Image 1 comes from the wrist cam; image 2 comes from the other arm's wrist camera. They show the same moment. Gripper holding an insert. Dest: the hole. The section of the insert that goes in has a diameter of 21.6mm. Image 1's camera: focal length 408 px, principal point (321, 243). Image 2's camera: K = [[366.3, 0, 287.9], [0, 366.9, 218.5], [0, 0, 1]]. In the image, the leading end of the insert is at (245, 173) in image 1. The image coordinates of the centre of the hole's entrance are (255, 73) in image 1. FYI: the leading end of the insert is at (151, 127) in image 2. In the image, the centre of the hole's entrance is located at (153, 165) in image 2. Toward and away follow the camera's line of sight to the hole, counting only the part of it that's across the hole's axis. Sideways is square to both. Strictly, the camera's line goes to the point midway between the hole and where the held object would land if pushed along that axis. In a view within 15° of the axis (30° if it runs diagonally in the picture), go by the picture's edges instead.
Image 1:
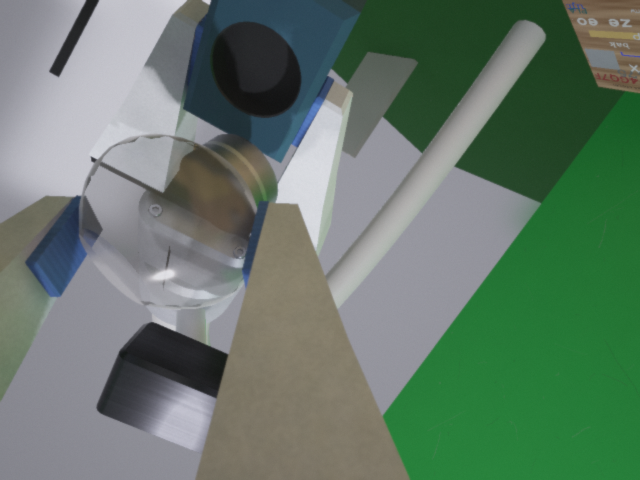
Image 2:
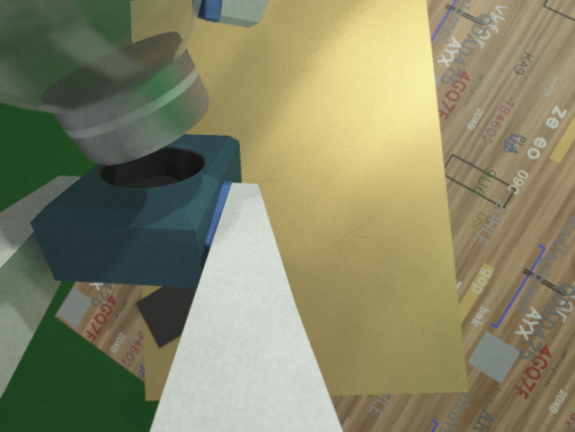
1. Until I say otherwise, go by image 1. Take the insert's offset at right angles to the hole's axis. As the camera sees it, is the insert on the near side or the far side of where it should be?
the far side
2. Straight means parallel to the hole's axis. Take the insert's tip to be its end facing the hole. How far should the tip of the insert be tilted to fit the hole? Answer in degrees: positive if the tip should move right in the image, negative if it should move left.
-16°
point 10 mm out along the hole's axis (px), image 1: (240, 91)
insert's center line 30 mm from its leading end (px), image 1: (147, 245)
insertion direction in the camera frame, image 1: [0.22, -0.68, 0.70]
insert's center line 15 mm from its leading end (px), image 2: (92, 32)
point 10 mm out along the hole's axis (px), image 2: (145, 120)
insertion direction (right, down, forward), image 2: [-0.01, 0.85, 0.53]
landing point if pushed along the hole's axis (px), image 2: (165, 203)
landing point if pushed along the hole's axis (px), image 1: (263, 143)
